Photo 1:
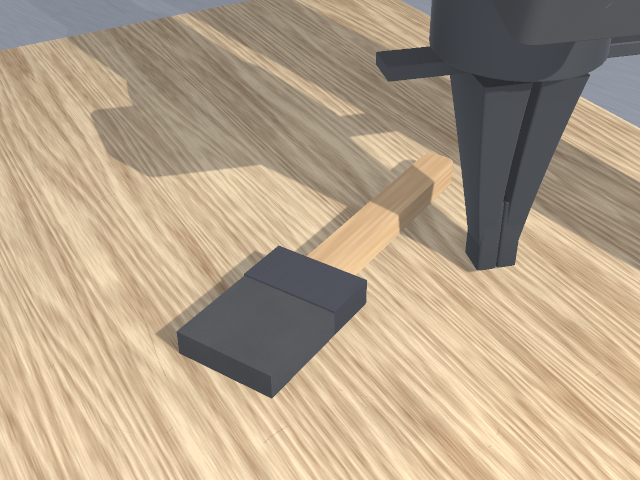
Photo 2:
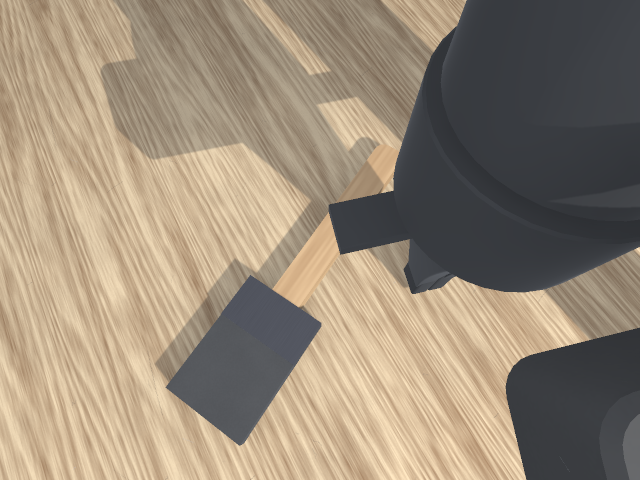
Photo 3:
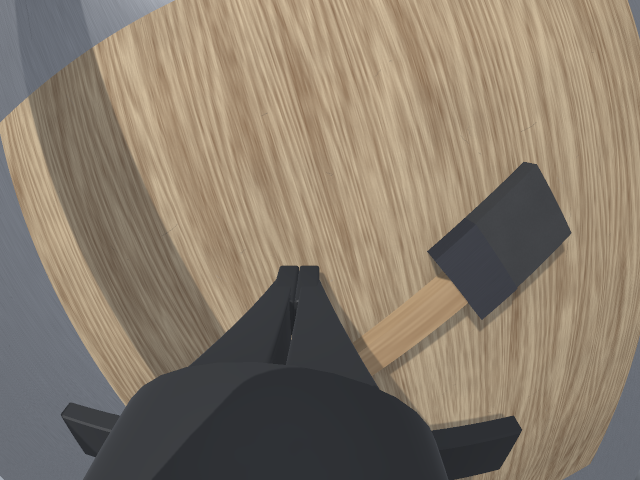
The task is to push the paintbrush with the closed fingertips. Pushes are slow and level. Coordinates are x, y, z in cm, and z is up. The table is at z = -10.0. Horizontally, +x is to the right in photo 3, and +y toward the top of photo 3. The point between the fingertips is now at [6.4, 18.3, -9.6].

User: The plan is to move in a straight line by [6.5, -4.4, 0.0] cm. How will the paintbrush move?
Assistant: It slides, and turns counterclockwise by about 25° (seen from above).

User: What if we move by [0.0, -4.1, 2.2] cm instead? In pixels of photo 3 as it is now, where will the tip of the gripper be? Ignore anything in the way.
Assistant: [299, 374]

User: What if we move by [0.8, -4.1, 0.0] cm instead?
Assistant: [316, 348]
